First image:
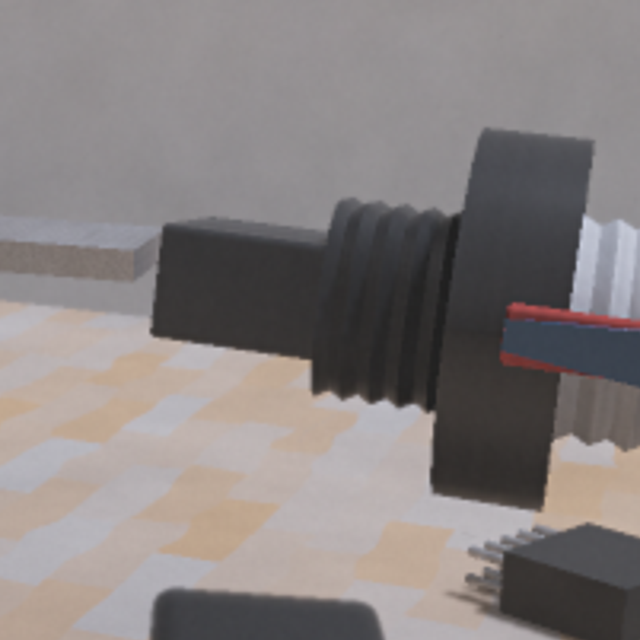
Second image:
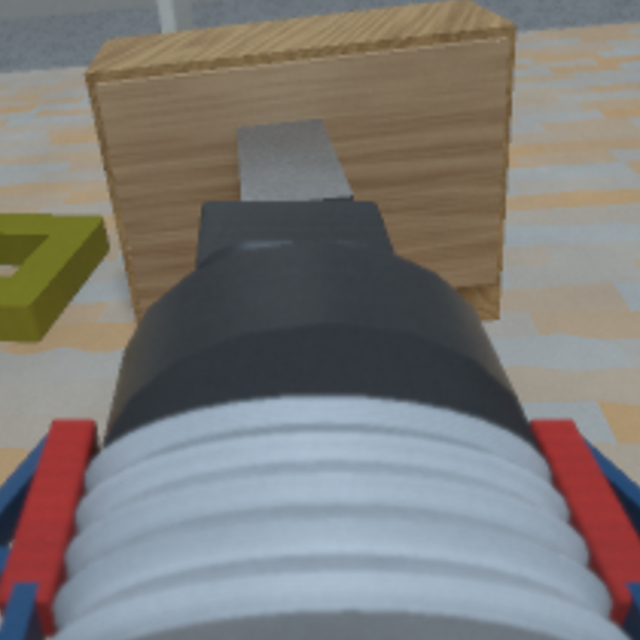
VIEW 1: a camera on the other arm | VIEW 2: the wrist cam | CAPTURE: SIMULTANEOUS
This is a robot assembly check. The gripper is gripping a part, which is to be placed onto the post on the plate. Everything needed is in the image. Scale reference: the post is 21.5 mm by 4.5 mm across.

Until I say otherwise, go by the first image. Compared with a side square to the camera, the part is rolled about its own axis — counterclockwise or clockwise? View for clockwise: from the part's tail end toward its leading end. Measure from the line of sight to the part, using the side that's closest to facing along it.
Counterclockwise
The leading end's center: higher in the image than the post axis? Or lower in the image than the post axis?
Lower
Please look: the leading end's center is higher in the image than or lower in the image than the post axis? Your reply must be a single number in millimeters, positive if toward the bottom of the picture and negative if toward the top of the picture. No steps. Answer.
2.4
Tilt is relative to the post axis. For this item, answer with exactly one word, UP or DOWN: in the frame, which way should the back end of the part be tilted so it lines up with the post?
UP
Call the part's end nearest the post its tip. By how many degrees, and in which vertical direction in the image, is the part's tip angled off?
3° up
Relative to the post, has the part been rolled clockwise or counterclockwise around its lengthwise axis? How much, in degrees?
6 degrees clockwise
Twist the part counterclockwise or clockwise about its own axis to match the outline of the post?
Counterclockwise
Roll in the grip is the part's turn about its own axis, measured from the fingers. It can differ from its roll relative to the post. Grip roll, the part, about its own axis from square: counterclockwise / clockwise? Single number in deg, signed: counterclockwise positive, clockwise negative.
0
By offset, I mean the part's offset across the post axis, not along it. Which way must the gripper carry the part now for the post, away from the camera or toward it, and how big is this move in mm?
Away from the camera, 2.2 mm.
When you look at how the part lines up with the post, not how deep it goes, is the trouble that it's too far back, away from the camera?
No
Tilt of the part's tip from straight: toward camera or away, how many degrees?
Away, 2°
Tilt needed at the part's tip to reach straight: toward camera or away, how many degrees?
Toward, 2°
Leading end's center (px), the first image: (182, 273)
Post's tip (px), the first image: (149, 254)
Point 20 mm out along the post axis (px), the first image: (289, 264)
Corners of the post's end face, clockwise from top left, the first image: (134, 250), (165, 227), (164, 257), (132, 282)
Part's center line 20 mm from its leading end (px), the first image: (323, 292)
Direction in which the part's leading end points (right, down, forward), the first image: [-0.96, -0.13, 0.26]
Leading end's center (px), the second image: (288, 236)
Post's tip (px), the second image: (298, 211)
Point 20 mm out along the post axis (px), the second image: (311, 269)
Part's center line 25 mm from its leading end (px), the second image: (298, 326)
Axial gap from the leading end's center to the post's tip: 5.3 mm
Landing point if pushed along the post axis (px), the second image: (286, 222)
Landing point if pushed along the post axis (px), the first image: (145, 270)
